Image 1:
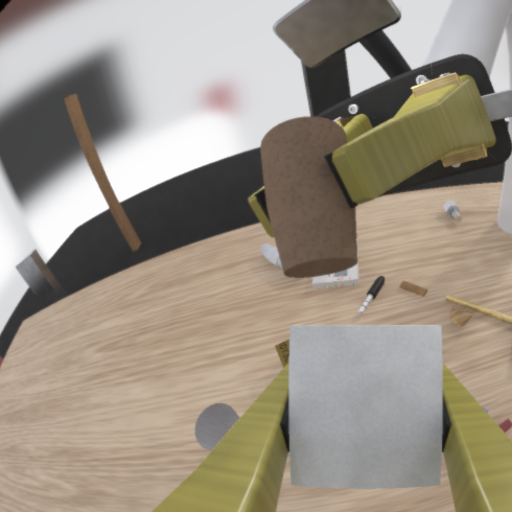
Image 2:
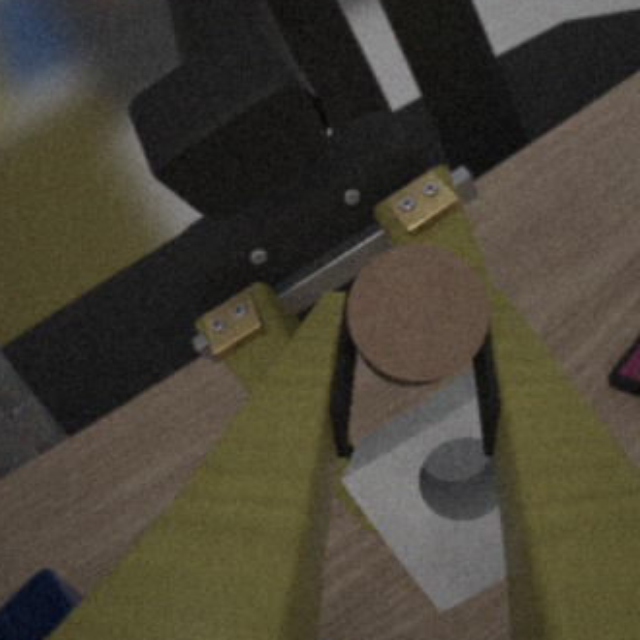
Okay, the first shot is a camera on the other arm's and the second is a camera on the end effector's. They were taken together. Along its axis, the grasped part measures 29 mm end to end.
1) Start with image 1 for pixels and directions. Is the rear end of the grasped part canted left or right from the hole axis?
left
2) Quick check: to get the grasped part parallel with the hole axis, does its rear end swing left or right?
right
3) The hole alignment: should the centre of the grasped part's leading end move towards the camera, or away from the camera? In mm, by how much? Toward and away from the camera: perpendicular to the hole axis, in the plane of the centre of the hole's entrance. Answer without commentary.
away, 30 mm
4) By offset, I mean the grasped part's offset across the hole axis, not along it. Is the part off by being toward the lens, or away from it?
Toward the lens, 30 mm.
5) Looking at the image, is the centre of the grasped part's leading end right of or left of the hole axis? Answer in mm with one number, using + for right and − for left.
-8
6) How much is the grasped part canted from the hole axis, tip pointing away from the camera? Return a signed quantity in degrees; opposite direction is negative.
7
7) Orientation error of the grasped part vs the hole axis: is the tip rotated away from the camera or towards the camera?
away
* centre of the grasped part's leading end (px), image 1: (320, 268)
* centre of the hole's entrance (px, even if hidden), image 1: (356, 332)
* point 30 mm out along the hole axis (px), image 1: (357, 236)
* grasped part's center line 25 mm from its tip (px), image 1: (305, 159)
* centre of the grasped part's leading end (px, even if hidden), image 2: (406, 346)
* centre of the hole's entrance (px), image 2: (464, 480)
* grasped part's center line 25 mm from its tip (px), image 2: (416, 317)
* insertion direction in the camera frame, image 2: [0.04, 0.22, 0.97]
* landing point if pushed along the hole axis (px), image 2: (406, 344)
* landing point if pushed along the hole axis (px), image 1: (319, 312)
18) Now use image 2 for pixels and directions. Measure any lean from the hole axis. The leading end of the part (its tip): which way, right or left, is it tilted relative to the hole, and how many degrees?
Left, 4°
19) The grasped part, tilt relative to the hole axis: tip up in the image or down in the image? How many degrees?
down, 12°
